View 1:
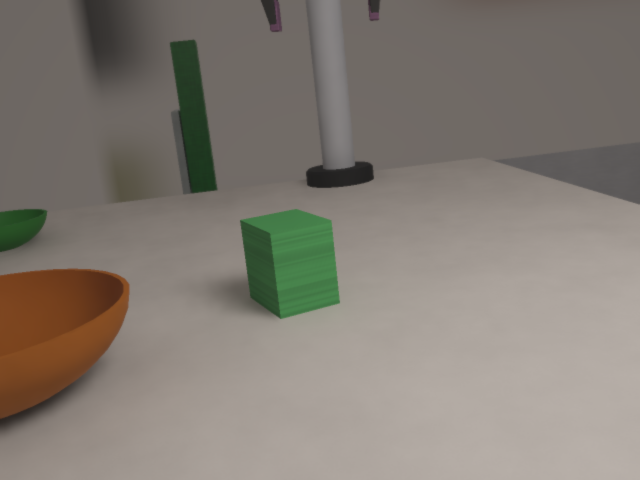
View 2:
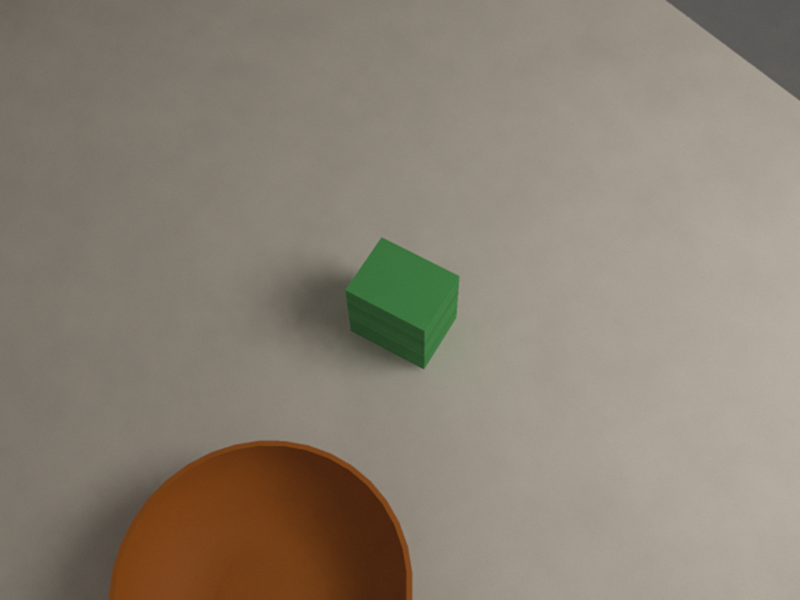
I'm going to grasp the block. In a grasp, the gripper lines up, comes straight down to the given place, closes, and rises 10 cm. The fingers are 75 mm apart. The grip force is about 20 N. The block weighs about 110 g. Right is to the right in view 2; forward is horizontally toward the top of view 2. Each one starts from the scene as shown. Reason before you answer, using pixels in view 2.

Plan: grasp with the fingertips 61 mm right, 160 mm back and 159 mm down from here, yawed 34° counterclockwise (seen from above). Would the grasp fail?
Open fingertips: [380, 356] and [438, 261]
Their height above the table: 23 mm
Way in: clear.
The fingers overlap it by 32 mm from their tips.
Width at the pads: 41 mm
Once gripped, the pads press on it head-on.
Weight: about 110 g
Center of mass: [403, 304], 4 mm horizontally from the middle of where it's gripped
The pads can hold that.
Answer: No

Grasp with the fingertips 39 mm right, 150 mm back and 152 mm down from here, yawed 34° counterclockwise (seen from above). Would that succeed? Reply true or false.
Open fingertips: [343, 336] and [403, 241]
Their height above the table: 30 mm
Way in: clear.
The fingers overlap it by 25 mm from their tips.
Width at the pads: 41 mm
Once gripped, the pads press on it head-on.
Weight: about 110 g
Center of mass: [403, 304], 24 mm horizontally from the middle of where it's gripped
The pads can hold that.
Answer: true

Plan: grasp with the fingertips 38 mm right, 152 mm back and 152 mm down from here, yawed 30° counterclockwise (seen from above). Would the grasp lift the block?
Open fingertips: [338, 337] and [406, 246]
Their height above the table: 30 mm
Way in: clear.
The fingers overlap it by 25 mm from their tips.
Width at the pads: 41 mm
Once gripped, the pads press on it head-on.
Weight: about 110 g
Center of mass: [403, 304], 22 mm horizontally from the middle of where it's gripped
The pads can hold that.
Answer: Yes

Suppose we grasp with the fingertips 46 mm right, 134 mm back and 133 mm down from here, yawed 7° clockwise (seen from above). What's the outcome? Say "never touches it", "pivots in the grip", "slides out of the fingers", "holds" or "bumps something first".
Open fingertips: [325, 269] and [441, 230]
Their height above the table: 49 mm
Way in: clear.
The fingers overlap it by 6 mm from their tips.
They meet a corner or a slope.
That's too steep for friction to hold.
Answer: slides out of the fingers

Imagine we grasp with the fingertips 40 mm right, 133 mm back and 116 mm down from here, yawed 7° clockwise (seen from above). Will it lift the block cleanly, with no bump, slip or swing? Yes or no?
Open fingertips: [314, 253] and [433, 214]
Their height above the table: 66 mm
Way in: clear.
Between the pads: nothing. They close 11 mm short of it.
Answer: No
